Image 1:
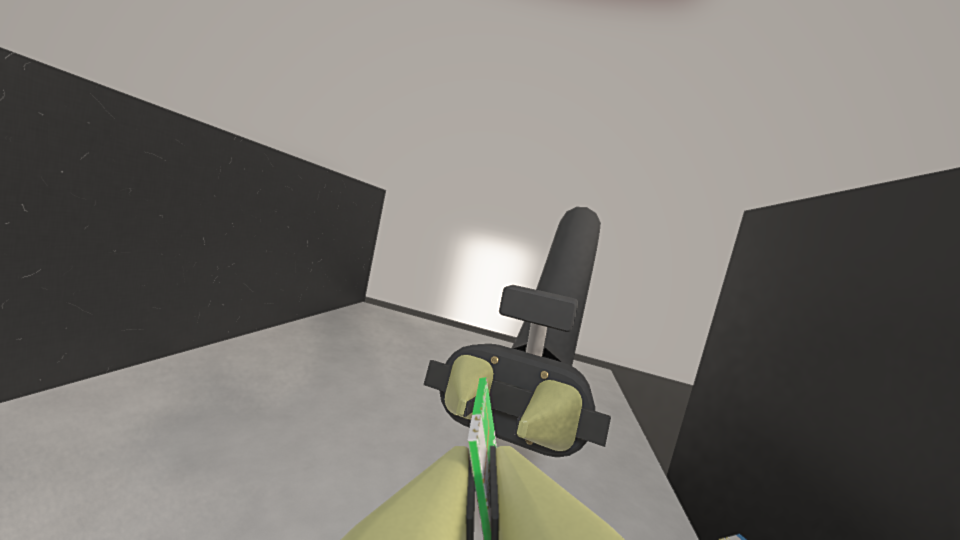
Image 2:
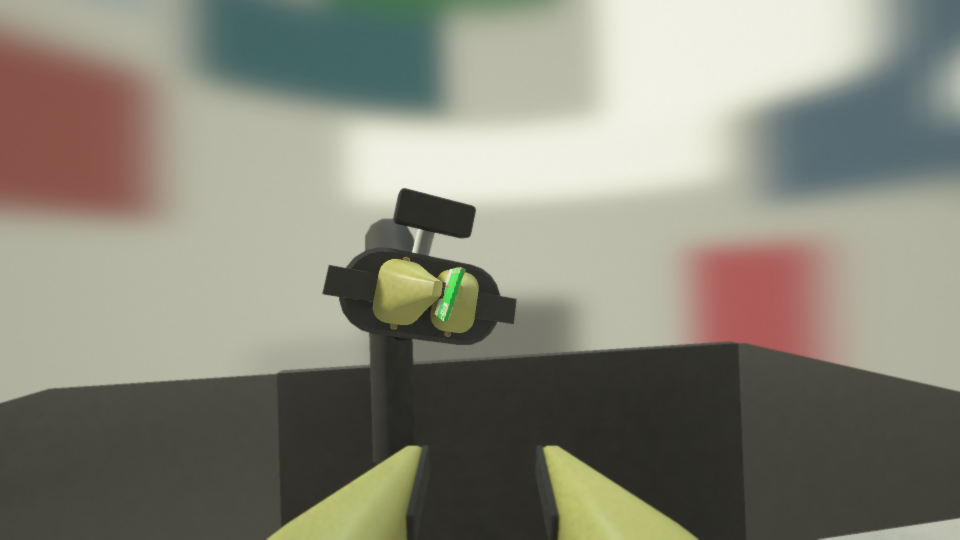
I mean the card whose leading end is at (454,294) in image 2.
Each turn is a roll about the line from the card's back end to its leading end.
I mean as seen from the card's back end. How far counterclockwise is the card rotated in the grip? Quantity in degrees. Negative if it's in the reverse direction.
8.3
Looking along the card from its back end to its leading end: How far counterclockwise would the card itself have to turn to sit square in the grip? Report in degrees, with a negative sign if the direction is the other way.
-8.3
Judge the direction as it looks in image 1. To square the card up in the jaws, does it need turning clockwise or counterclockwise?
Clockwise
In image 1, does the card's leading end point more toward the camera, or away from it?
Away
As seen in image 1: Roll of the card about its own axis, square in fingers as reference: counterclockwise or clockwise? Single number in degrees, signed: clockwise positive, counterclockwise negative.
-8.3
